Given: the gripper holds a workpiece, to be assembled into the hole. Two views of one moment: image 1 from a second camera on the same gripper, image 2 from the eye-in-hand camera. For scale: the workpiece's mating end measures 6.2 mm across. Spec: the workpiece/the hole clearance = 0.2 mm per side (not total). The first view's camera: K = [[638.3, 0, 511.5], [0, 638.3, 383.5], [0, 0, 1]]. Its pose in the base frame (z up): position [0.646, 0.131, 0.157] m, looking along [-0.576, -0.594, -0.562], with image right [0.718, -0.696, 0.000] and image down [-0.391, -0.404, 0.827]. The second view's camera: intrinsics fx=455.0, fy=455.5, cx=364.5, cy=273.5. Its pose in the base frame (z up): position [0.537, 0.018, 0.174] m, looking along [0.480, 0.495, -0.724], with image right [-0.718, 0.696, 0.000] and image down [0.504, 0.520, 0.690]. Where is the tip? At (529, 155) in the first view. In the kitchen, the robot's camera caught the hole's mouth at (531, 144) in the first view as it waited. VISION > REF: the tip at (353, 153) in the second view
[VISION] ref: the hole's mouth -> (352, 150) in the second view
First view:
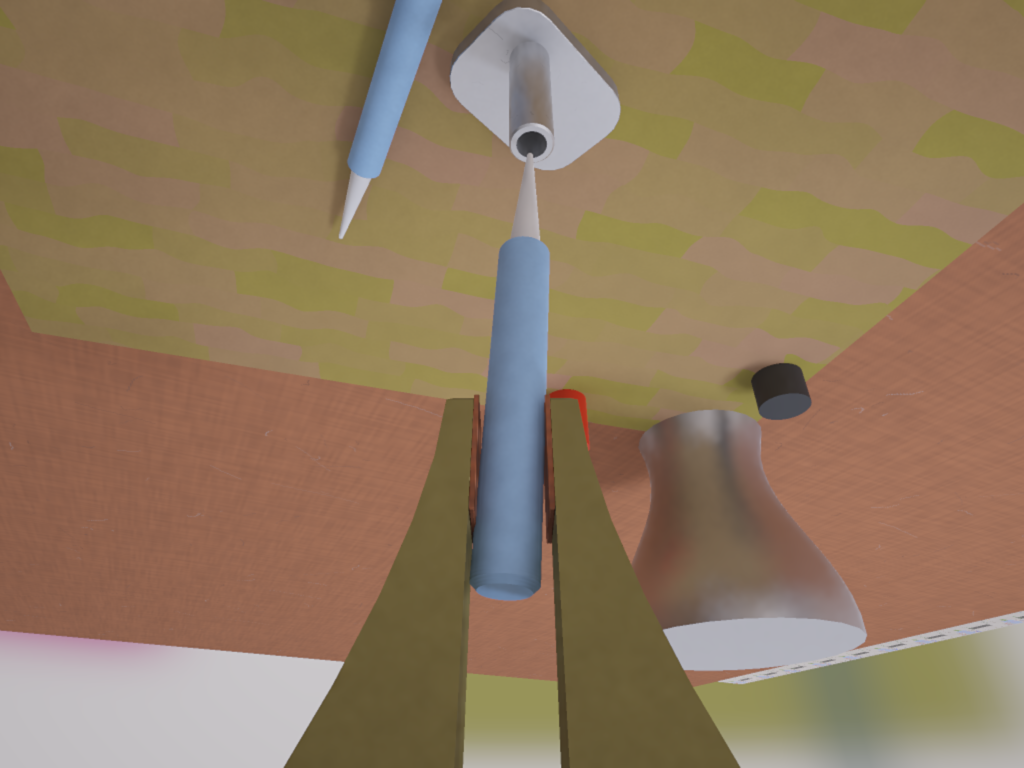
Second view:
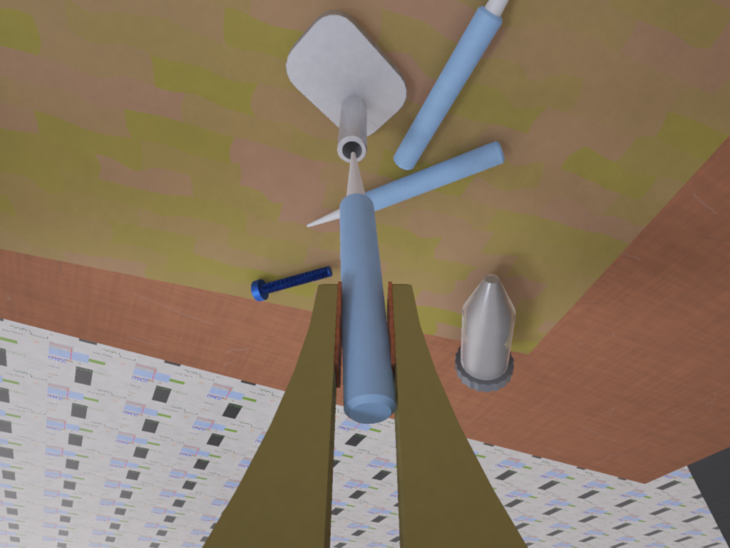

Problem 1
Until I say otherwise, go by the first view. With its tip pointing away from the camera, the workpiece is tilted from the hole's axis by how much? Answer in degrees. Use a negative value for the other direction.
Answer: +0.3
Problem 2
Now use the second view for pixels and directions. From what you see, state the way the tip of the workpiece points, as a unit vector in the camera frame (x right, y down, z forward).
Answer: [-0.05, -0.69, 0.72]
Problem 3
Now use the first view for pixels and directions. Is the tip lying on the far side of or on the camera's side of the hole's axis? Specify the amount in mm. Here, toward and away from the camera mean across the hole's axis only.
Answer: 0 mm
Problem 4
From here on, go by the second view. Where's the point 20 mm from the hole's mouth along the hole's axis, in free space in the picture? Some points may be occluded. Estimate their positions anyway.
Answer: (350, 184)
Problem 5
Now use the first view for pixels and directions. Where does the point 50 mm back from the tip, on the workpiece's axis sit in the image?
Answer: (519, 343)
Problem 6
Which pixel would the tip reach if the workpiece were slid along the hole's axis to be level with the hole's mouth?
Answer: (529, 146)
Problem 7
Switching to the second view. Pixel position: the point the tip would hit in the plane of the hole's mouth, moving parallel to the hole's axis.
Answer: (353, 149)
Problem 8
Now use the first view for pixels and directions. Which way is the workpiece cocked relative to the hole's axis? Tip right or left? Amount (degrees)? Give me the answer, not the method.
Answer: Right, 3.0°
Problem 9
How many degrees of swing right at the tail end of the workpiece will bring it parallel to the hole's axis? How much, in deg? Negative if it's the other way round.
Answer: +3.0
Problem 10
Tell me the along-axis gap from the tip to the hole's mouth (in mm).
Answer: 3 mm
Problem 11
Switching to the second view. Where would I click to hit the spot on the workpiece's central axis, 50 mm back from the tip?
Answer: (360, 257)
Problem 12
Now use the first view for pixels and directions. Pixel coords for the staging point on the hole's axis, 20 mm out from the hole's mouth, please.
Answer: (533, 208)
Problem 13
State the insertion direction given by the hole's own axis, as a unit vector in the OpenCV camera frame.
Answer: [0.00, -0.83, 0.56]
